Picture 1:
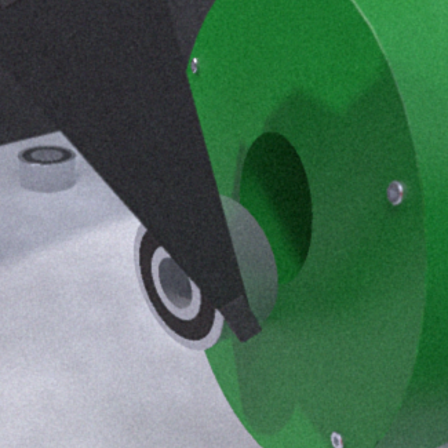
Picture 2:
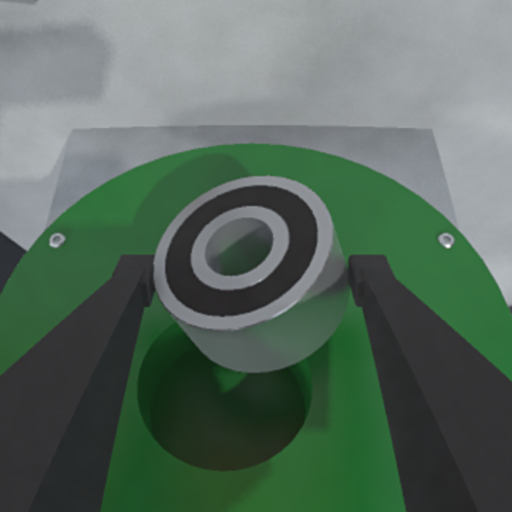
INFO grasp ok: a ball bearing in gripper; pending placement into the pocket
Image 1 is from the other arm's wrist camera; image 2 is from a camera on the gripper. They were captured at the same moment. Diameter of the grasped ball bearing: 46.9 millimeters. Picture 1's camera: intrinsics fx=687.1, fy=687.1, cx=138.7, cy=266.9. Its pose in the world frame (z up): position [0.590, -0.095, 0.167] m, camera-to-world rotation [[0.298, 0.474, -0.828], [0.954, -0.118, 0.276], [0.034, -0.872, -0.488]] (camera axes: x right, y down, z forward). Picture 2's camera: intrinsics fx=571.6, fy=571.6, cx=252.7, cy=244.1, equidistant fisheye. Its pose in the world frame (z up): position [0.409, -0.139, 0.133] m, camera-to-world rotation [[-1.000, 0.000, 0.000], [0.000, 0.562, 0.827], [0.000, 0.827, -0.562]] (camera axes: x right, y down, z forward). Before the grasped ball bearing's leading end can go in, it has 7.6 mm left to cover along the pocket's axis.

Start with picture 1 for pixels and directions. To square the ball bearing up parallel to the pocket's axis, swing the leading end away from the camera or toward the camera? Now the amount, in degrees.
toward, 14°
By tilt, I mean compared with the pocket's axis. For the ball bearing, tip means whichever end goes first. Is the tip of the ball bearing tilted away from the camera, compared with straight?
Yes
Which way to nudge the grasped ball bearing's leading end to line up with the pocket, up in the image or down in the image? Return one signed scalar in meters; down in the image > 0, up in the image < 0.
-0.015
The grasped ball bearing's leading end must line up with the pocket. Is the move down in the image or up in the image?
up
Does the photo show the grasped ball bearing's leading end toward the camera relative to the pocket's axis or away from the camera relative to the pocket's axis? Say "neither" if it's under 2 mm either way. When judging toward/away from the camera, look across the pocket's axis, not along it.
away
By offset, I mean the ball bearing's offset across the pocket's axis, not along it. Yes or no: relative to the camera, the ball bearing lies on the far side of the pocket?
Yes
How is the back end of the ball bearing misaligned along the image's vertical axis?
Tilted down
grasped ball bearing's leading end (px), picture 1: [227, 260]
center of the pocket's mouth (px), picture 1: [272, 208]
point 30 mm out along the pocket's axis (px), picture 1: [182, 218]
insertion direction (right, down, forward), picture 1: [0.95, -0.12, 0.28]
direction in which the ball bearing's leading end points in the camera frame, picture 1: [0.81, -0.32, 0.49]
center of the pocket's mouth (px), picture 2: [224, 385]
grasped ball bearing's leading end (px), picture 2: [266, 294]
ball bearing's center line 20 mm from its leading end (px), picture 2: [242, 252]
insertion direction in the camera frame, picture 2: [0.00, 0.56, 0.83]
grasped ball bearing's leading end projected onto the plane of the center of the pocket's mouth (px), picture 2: [265, 307]
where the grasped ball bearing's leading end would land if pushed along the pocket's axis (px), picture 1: [248, 258]
